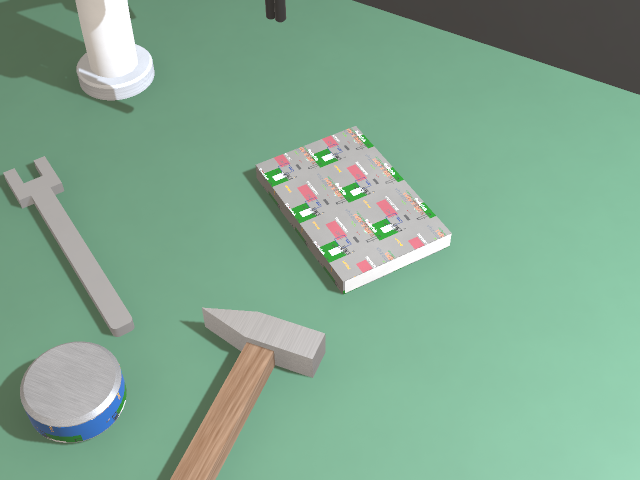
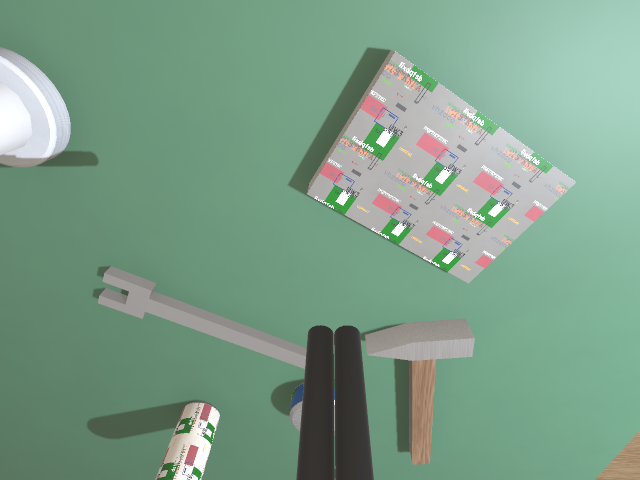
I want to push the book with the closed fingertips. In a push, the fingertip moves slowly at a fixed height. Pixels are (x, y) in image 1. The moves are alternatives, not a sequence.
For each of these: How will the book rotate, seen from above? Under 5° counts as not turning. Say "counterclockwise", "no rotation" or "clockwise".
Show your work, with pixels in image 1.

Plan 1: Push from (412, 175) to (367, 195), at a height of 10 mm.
Center of mass: (349, 204)
Looking along the push, its line passes 2 mm right of the center of mass.
That leaves almost no lever to turn it.
Answer: no rotation

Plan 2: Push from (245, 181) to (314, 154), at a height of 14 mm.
Center of mass: (349, 204)
Looking along the push, its line passes 81 mm left of the center of mass.
Pushing on the left turns it clockwise.
Answer: clockwise
